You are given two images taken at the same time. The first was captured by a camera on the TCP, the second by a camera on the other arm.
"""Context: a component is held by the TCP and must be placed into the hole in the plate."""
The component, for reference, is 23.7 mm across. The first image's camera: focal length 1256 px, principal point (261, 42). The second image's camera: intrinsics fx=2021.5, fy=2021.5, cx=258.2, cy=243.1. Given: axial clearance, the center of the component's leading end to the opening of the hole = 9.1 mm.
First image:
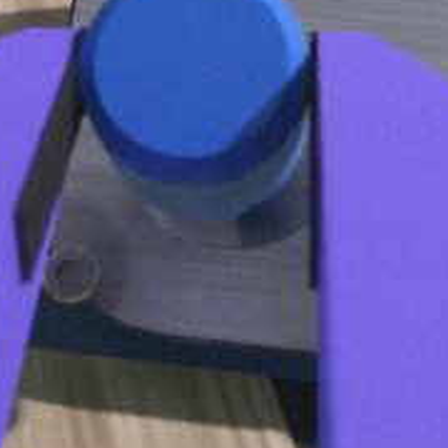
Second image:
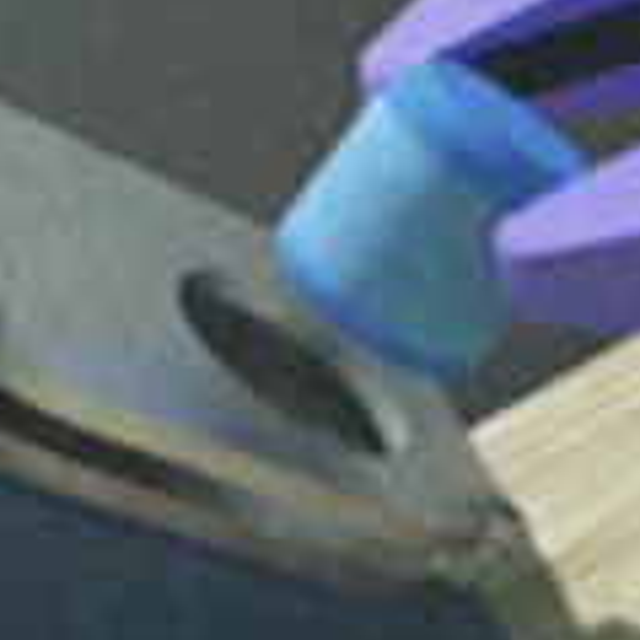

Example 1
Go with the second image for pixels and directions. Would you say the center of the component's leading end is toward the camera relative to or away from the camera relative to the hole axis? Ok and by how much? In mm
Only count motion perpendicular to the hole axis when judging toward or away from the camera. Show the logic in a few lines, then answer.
The second image: leading end at (363, 312), hole at (293, 360)
The first image: leading end at (207, 125), hole at (235, 136)
Let g be the gap along the axis, d the offset away from the second image's camera, and s the offset to the right in the second image
s ≈ 2.7 mm
In the second image it looks 8.1 mm out along the axis: 0.94 g + 0.34 d = 8.1
In the first image it looks 1.9 mm out along the axis: 0.25 g - 0.78 d - 0.57 s = 1.9
Solving: g = 9.2 mm, d = -1.5 mm
So: 1.5 mm toward
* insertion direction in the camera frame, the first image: [0.02, 0.32, 0.95]
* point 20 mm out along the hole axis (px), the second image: (407, 210)
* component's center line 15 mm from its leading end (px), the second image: (451, 197)
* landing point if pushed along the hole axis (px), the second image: (311, 380)
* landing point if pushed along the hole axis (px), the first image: (211, 143)
